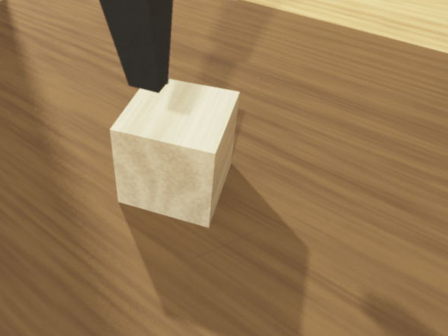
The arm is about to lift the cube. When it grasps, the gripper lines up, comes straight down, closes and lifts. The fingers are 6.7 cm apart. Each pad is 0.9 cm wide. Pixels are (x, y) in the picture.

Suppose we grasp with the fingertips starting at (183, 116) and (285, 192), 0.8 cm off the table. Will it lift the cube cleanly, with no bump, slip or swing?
No
